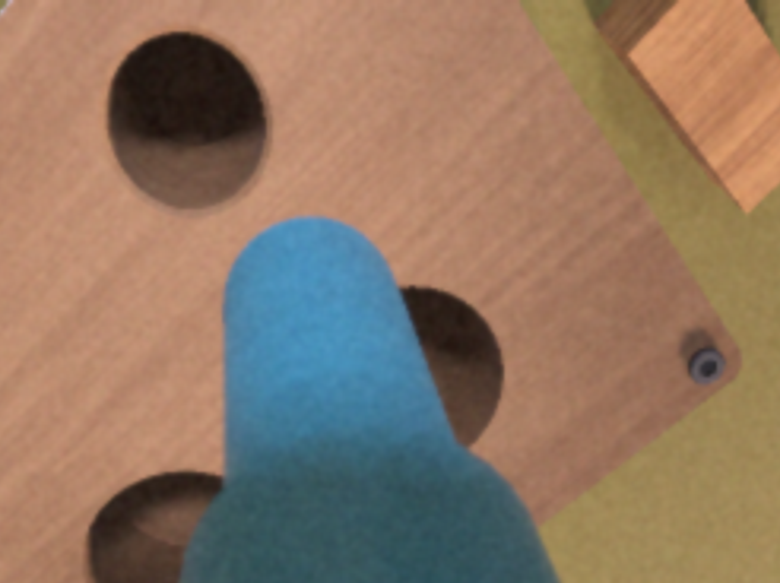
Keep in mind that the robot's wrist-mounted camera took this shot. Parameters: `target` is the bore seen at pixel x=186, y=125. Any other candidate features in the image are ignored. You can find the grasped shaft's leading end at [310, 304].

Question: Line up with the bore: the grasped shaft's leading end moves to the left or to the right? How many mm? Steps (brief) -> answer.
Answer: Tip at [310, 304], bore at [186, 125]
Gap along the axis ≈ 33.9 mm
Pushed straight in, it lands at [296, 227]
Its miss has a component of 103.2 px to the right
Scale that way ≈ 7.15 px/mm
Offset = 103.2 / 7.15 = 14.4 mm
So: left, 14.4 mm
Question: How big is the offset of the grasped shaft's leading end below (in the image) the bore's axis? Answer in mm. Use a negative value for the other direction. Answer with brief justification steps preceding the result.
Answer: Tip at [310, 304], bore at [186, 125]
Gap along the axis ≈ 33.9 mm
Pushed straight in, it lands at [296, 227]
Its miss has a component of 104.6 px toward the bottom of the picture
Scale that way ≈ 7.78 px/mm
Offset = 104.6 / 7.78 = 13.4 mm
So: 13.4
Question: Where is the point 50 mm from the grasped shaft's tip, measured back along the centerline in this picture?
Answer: [344, 489]
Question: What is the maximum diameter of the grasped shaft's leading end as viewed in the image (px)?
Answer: 144 px
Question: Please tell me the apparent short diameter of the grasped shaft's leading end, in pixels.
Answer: 140 px
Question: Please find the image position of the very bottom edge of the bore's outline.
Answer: [193, 211]
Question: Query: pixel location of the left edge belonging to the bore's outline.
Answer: [105, 127]
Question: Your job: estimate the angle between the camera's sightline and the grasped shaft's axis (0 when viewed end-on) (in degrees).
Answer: 18°
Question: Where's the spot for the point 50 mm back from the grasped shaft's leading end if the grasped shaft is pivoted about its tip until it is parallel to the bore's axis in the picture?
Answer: [344, 489]
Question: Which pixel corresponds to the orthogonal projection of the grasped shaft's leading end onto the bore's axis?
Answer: [180, 188]
